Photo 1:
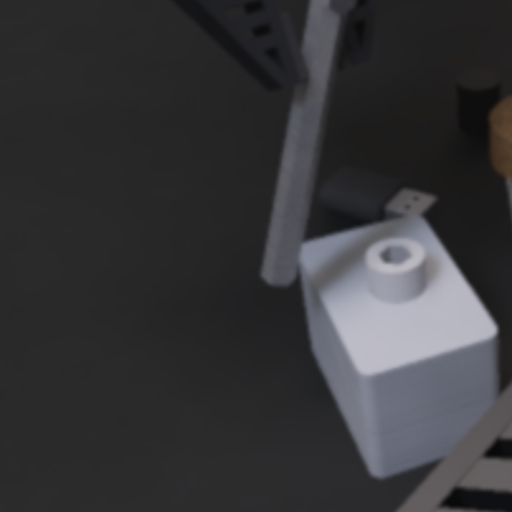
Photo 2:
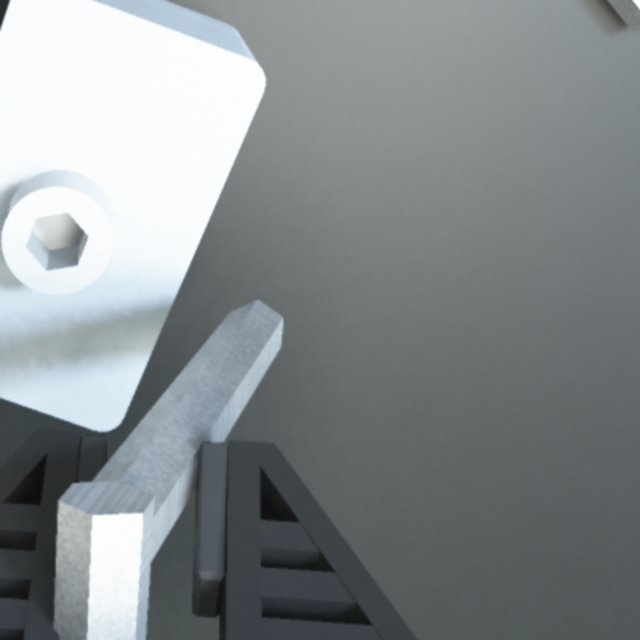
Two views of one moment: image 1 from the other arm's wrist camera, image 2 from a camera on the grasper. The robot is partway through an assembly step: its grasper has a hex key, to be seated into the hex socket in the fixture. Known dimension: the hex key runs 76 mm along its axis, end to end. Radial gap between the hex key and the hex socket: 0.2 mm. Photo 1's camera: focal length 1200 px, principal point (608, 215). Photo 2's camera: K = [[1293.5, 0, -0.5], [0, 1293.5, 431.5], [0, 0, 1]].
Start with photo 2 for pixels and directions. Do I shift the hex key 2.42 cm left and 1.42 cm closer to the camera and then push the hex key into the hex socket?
Not yet. Tilt the hex key's back end 14.7° right and 7.7° farther from the camera, pivoting on its tip. Turn it 19.0° clockwise, as seen from its back end. Then make that move, and guide it straight in.

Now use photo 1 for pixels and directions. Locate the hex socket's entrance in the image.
(395, 255)

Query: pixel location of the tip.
(278, 278)

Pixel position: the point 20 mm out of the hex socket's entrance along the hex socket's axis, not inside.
(388, 186)

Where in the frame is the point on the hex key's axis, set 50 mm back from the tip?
(314, 85)

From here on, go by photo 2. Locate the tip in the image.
(256, 328)

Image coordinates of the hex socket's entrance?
(57, 241)

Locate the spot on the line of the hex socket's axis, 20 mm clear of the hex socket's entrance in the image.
(50, 292)

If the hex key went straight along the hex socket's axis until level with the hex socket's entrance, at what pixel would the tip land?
(255, 325)

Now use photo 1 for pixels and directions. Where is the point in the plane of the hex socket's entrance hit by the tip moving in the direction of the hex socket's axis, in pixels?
(278, 282)
